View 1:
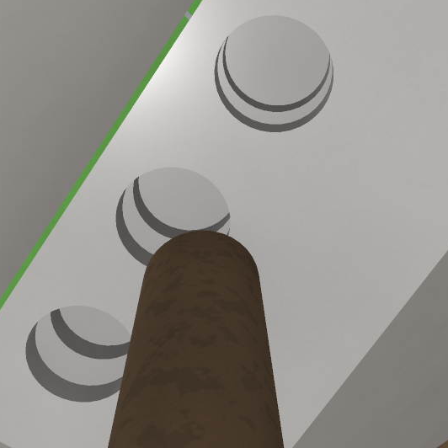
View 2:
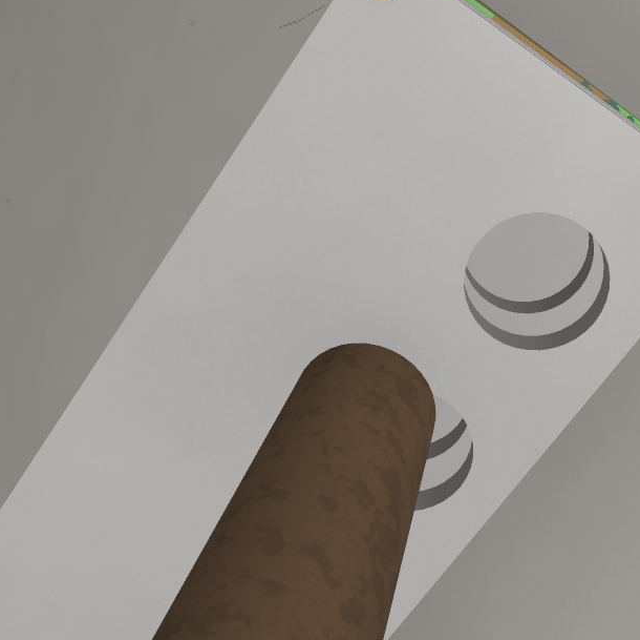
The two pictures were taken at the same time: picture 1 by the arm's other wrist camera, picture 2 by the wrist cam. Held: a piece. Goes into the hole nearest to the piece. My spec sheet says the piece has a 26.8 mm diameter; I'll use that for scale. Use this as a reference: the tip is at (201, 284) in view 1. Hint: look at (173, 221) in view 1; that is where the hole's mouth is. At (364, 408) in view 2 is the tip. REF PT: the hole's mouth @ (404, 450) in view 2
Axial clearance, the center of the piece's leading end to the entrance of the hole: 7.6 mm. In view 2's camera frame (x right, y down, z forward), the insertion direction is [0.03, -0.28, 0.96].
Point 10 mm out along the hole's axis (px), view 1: (166, 238)
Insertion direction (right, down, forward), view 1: [-0.04, -0.26, 0.96]
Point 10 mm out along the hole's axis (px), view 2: (402, 477)
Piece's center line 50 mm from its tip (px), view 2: (294, 587)
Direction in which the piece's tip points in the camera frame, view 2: [0.14, -0.31, 0.94]
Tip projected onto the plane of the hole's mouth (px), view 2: (367, 390)
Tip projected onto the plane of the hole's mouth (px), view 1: (205, 270)
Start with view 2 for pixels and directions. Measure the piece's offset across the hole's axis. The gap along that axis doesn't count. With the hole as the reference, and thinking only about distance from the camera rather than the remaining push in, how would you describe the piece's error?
Closer to the camera than the target
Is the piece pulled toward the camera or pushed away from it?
pulled
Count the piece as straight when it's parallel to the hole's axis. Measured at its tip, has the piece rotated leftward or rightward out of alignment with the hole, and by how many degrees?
Rightward, 6°
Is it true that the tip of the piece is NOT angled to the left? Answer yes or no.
yes
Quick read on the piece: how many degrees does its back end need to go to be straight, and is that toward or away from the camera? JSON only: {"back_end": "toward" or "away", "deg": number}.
{"back_end": "toward", "deg": 3}
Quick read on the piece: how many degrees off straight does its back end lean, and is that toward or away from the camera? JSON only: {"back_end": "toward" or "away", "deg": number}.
{"back_end": "away", "deg": 3}
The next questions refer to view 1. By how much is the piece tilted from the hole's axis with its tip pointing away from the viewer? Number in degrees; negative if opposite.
+4
